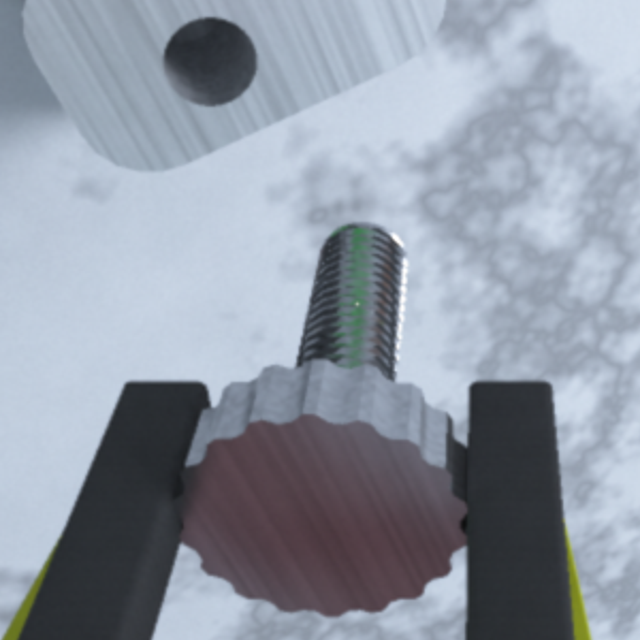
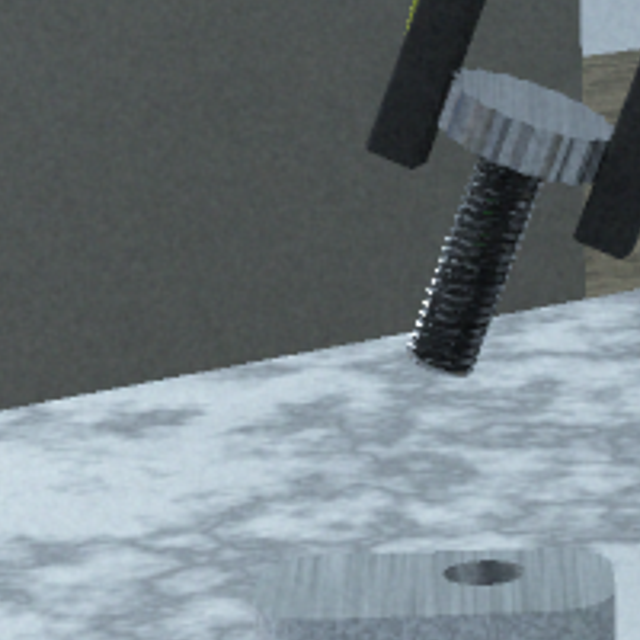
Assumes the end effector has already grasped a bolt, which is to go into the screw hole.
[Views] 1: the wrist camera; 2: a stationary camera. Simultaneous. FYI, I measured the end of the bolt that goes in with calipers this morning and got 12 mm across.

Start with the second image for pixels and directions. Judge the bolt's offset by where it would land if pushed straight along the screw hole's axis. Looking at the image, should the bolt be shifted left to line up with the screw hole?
No
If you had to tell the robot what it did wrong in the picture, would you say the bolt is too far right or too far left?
I'd say it's too far left.
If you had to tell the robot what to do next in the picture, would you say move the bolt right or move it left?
I'd say move it right.
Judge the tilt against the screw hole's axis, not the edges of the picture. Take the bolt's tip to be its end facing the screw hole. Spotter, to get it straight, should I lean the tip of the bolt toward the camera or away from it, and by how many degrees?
Toward the camera, 6°
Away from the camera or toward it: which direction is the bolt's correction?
Toward the camera.
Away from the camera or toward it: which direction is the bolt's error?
Away from the camera.
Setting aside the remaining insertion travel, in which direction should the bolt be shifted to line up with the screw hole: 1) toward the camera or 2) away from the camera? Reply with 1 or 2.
1
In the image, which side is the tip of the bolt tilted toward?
Left
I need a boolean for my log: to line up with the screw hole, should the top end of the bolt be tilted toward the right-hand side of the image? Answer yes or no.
no
